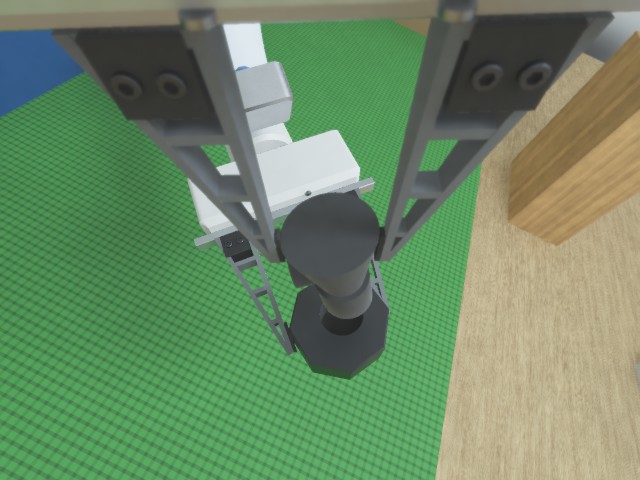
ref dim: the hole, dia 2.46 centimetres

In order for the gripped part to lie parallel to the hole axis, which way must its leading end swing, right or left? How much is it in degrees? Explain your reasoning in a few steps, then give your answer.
Leading end at (348, 299)
50 mm back along its center line: (333, 249)
If it were straight, that would be at (353, 253)
The difference has a component of 20.5 px left
At about 2.67 px/mm, that's 20.5 / 2.67 = 7.7 mm
Its tail end leans asin(7.7 / 50) = 9° that way, so its leading end points right
So: 9° left

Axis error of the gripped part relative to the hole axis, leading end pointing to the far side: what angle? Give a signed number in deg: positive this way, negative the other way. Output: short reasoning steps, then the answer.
Leading end at (348, 299)
50 mm back along its center line: (333, 249)
If it were straight, that would be at (353, 253)
The difference has a component of 3.1 px to the far side
At about 2.36 px/mm, that's 3.1 / 2.36 = 1.3 mm
Its tail end leans asin(1.3 / 50) = 1° that way, so its leading end points to the near side
So: -1
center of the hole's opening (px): (341, 313)
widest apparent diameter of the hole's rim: 44 px
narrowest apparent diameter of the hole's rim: 42 px
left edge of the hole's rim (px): (319, 311)
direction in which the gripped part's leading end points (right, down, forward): [0.18, 0.53, 0.83]
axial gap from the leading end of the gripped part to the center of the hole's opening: 23.1 mm
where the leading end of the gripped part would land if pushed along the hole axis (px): (346, 314)
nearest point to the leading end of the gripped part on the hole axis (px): (342, 299)
